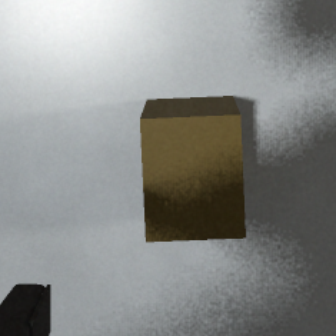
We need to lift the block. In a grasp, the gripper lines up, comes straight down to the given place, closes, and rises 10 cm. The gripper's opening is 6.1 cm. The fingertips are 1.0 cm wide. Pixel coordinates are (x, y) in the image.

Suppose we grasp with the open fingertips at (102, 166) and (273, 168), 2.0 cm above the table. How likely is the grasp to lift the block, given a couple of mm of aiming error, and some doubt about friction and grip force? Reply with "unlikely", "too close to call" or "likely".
likely
